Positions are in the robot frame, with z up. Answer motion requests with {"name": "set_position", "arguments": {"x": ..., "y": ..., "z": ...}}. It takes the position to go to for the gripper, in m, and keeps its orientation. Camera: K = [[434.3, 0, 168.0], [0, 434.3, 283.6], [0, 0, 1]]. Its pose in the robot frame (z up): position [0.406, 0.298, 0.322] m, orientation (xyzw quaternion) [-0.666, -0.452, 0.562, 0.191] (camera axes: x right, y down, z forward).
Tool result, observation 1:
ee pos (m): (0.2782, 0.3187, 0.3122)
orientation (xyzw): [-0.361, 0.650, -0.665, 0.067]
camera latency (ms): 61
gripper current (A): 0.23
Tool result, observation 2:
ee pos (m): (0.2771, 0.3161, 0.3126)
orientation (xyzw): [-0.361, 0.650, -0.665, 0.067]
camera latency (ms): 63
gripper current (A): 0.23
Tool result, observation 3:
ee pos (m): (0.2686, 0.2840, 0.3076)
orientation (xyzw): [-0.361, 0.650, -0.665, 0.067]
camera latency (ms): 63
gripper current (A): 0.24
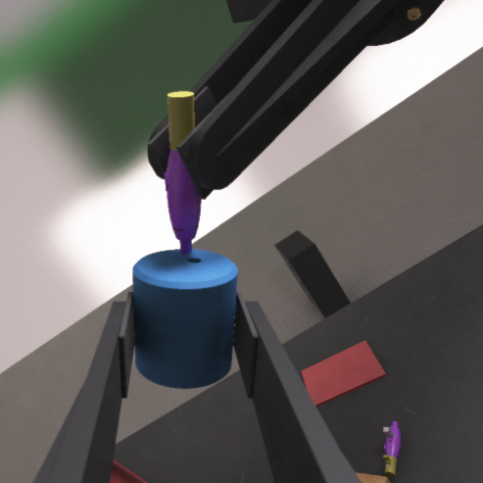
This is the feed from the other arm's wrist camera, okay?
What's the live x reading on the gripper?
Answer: 0.2686
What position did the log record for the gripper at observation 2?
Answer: (0.2771, 0.3161, 0.3126)
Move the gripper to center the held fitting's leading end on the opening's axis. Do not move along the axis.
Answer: {"name": "set_position", "arguments": {"x": 0.2765, "y": 0.2862, "z": 0.3060}}
